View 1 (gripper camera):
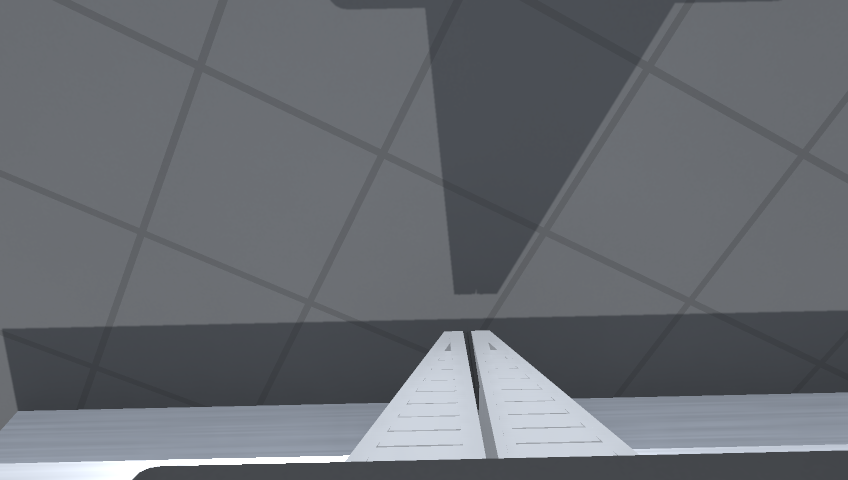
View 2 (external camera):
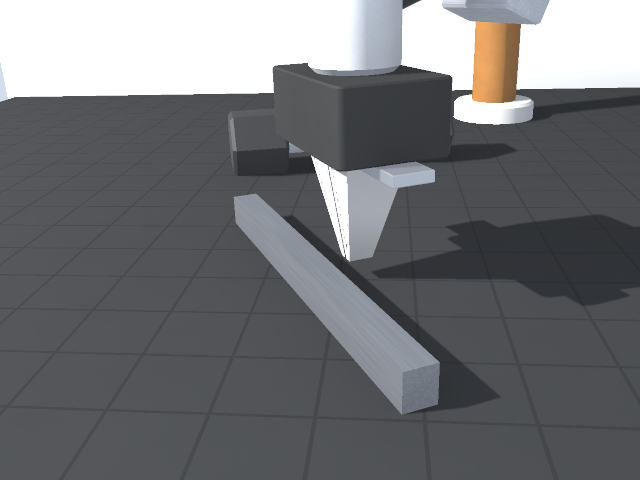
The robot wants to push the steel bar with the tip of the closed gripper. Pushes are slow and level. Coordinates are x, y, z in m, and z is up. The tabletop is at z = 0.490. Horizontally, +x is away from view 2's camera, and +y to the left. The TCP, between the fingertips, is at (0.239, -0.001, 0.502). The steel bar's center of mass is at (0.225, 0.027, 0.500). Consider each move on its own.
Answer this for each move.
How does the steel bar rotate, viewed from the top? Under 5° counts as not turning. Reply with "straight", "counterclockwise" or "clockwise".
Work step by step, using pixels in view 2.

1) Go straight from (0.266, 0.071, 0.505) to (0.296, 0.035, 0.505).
Center of mass: (307, 272)
Path: (234, 238) to (296, 219)
Looking along the push, its line passes 0.060 m left of the center of mass.
Pushing on the left turns it clockwise.
Answer: clockwise

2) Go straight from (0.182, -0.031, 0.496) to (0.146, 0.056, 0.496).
Center of mass: (307, 272)
Path: (427, 312) to (237, 356)
Looking along the push, its line passes 0.062 m left of the center of mass.
Pushing on the left turns it clockwise.
Answer: clockwise
